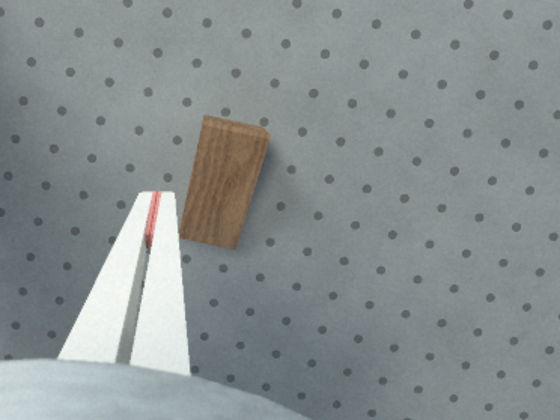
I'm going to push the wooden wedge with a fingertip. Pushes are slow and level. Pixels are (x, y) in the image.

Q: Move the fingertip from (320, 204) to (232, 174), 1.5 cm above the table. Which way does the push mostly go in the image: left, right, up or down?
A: left

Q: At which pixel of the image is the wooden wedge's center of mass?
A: (224, 170)

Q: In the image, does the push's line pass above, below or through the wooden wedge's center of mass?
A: Through it

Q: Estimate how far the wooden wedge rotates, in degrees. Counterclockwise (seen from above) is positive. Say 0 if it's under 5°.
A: 0
